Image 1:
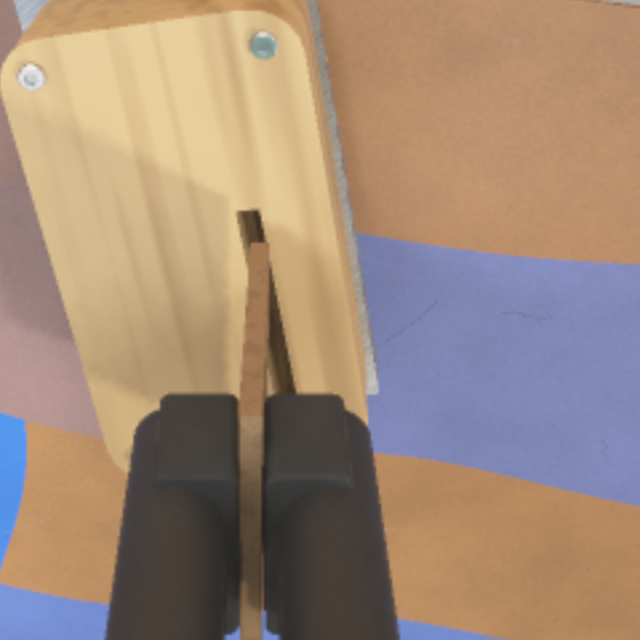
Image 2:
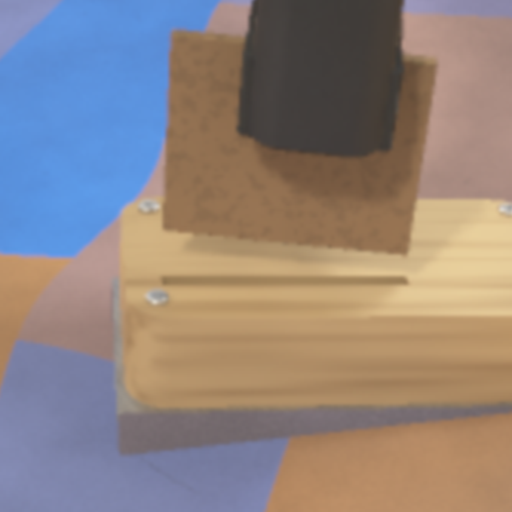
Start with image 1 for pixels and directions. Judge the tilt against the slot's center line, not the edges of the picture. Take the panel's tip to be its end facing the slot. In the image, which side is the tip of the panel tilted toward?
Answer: Left
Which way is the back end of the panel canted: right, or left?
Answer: It's canted right.
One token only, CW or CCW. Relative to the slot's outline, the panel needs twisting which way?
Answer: CCW
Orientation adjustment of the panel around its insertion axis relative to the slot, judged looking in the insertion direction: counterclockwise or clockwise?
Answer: counterclockwise
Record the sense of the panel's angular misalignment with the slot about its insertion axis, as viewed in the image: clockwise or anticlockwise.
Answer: clockwise
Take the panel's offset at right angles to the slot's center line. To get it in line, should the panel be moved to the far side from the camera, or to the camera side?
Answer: To the camera side, 1 mm.
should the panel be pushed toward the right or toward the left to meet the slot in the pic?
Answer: toward the right
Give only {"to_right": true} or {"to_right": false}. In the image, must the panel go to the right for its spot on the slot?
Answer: {"to_right": true}
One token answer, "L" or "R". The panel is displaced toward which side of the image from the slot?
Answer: L
